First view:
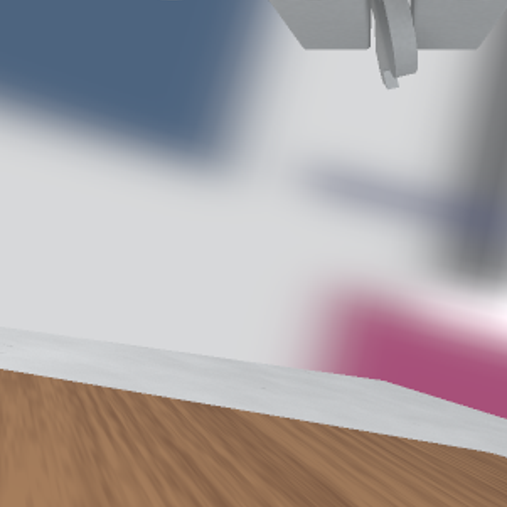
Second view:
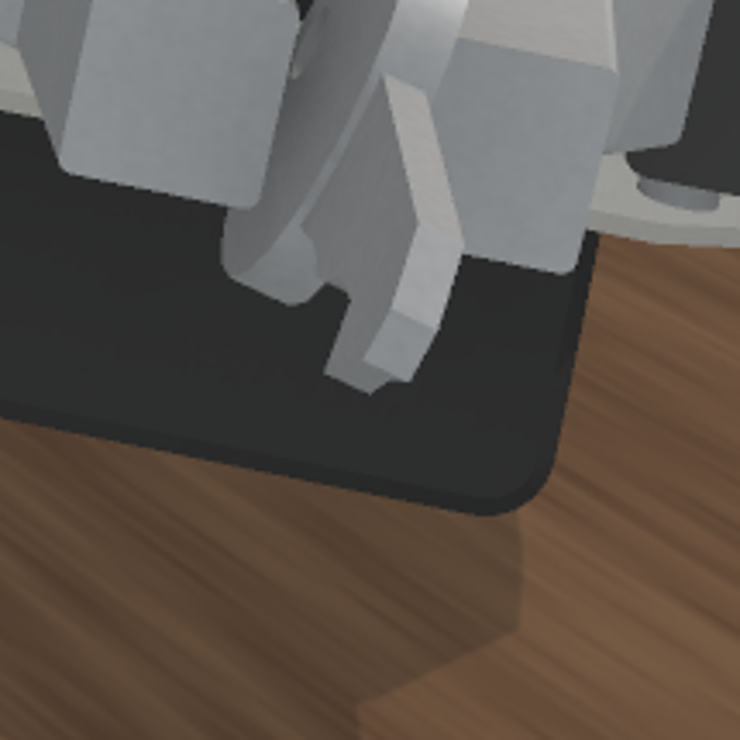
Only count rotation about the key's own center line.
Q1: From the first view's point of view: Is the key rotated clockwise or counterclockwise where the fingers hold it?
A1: counterclockwise

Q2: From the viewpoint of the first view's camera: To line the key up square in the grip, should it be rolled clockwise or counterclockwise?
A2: clockwise

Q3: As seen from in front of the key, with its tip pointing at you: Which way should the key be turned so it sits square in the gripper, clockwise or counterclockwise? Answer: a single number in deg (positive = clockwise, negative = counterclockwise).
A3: -15

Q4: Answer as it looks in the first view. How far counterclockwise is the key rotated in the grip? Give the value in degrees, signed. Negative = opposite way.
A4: 15
